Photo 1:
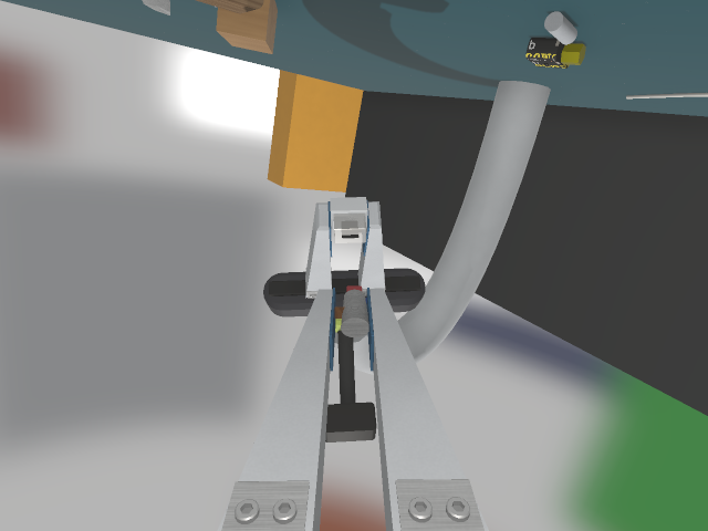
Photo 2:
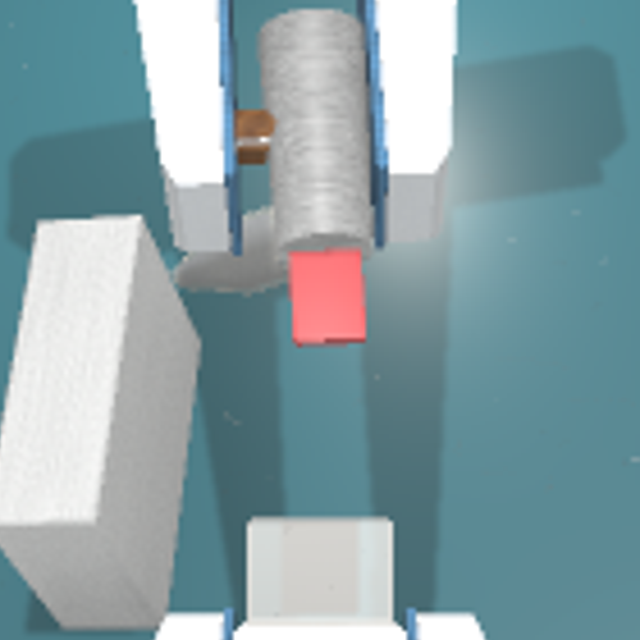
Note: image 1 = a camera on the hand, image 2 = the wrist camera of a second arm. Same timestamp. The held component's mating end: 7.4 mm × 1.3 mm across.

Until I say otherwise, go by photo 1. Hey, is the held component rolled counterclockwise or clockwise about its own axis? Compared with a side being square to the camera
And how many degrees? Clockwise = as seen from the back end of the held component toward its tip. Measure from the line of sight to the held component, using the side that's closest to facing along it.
clockwise, 1 deg

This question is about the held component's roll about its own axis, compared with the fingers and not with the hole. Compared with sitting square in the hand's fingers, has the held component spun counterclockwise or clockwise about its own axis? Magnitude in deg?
0 deg
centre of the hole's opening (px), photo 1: (350,236)
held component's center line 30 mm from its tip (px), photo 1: (355,318)
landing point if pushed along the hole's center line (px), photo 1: (352,261)

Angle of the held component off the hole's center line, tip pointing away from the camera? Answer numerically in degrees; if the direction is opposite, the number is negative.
23

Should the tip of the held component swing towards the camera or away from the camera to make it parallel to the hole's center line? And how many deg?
towards, 23 deg
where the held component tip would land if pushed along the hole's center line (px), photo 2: (330,519)
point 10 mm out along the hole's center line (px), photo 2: (320,430)
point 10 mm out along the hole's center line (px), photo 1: (351,250)
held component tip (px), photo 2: (330,342)
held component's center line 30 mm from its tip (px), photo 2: (315,98)
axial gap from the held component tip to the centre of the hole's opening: 18.0 mm

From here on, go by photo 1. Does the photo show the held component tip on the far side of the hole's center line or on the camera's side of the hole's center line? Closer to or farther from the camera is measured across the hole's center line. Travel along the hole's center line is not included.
far side

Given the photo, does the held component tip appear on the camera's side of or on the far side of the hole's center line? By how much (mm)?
far side, 17.3 mm
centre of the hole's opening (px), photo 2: (320,519)

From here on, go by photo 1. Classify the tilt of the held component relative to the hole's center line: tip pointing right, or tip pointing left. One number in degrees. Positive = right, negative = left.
1
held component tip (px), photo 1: (354,287)
